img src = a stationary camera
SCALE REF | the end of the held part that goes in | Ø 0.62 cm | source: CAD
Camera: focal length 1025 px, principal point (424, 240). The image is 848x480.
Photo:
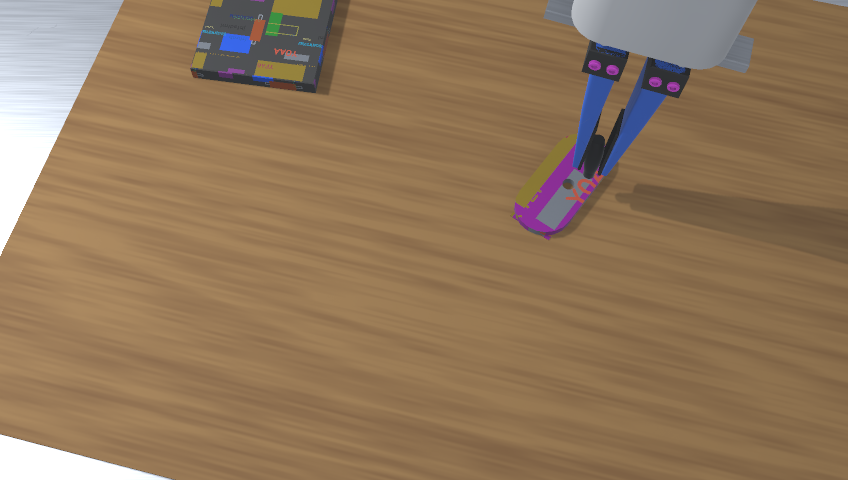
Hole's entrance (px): (568, 184)
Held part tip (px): (588, 174)
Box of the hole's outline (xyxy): [562, 178, 574, 189]
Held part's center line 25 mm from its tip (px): (596, 145)
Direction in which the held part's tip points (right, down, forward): [-0.04, 0.56, 0.83]
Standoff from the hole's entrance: 13.3 mm
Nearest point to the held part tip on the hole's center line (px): (571, 172)
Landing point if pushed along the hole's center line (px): (585, 186)

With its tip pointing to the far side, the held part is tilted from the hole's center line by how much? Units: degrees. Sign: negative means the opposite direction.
-8
